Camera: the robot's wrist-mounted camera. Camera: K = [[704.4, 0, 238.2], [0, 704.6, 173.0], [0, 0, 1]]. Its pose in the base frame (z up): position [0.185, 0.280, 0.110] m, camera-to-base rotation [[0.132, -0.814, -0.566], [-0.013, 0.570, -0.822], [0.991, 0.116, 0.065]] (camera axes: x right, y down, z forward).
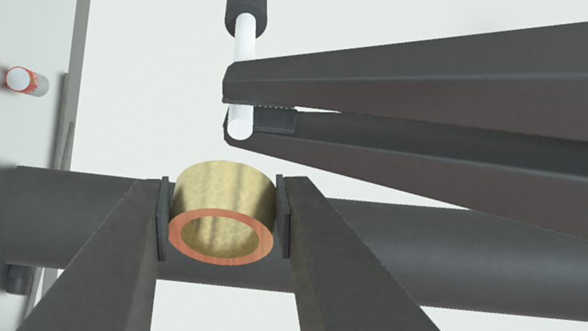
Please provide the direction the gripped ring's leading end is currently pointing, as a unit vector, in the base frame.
[0.33, -0.94, 0.05]
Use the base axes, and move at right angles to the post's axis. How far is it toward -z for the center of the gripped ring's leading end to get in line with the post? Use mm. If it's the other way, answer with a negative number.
-2
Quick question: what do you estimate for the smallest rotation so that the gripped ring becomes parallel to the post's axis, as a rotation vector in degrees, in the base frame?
[2, 0, -17]
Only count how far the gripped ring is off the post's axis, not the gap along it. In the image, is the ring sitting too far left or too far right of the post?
Left
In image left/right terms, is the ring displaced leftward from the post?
Yes
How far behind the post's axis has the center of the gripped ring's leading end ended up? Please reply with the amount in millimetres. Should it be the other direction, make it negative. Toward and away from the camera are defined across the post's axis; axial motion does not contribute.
0
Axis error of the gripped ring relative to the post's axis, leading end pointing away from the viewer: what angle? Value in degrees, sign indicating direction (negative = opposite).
-16.6
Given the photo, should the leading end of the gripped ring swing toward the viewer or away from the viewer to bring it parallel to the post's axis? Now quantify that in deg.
away, 16.6°
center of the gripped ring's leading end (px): x=226, y=190
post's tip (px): x=239, y=129
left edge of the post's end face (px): x=227, y=128
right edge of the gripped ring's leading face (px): x=277, y=196
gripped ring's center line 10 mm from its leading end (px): x=221, y=227
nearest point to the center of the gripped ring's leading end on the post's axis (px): x=236, y=192
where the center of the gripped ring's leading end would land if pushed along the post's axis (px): x=231, y=127
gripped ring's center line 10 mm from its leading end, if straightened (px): x=224, y=219
